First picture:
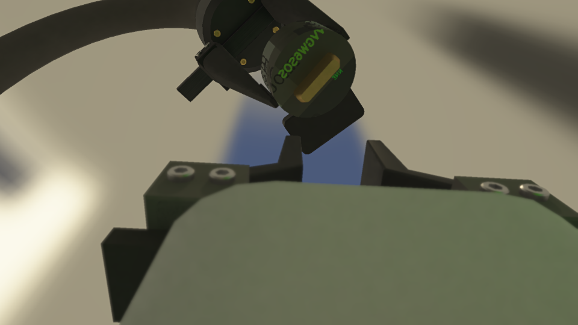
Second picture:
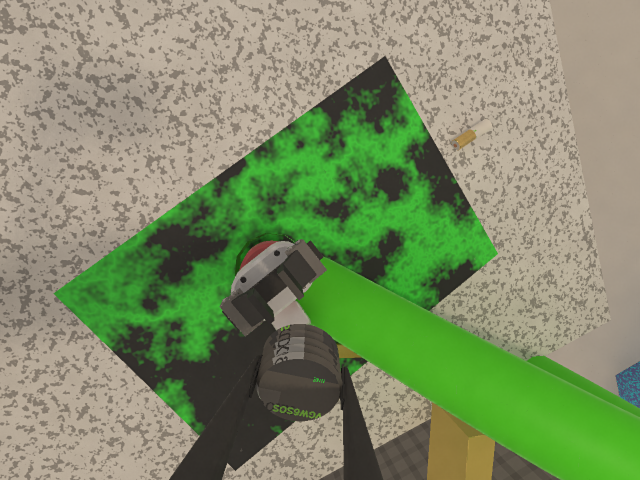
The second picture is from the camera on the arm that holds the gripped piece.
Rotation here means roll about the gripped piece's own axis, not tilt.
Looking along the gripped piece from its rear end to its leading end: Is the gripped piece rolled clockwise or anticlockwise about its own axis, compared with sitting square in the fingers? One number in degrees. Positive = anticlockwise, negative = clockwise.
-7
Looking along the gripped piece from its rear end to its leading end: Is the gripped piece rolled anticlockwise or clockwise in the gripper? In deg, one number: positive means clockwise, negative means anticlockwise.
7
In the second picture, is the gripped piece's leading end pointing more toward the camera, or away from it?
Away
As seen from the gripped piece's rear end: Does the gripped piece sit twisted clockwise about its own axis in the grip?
Yes
